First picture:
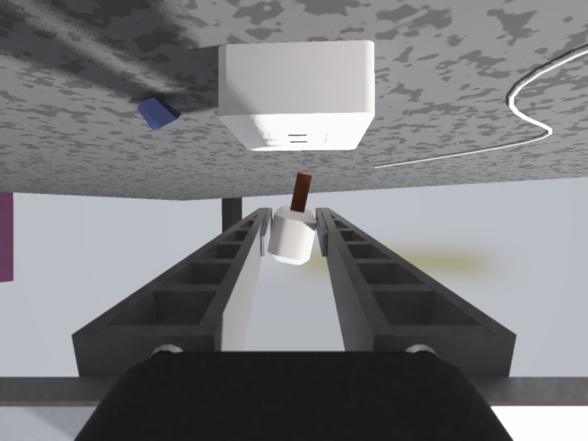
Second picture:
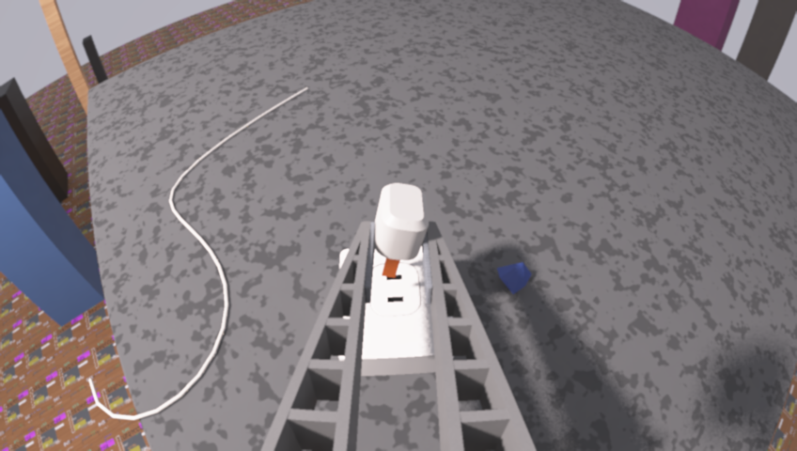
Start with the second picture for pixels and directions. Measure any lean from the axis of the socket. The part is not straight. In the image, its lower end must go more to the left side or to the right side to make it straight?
right

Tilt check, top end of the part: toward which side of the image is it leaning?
Right

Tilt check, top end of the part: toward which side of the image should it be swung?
Left

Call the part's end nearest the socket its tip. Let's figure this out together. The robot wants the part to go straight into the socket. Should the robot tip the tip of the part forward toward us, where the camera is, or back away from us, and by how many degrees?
Back away from us, 7.5 degrees.

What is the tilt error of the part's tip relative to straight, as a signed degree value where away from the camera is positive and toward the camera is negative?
-7.5°

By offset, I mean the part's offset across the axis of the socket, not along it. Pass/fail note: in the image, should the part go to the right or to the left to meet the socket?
To the right

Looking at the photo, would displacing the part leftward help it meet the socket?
No

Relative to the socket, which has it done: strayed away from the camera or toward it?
away

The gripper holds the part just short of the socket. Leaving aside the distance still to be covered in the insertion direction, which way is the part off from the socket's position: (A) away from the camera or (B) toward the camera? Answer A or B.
A

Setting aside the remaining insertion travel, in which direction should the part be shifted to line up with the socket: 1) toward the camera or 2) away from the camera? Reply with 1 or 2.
1
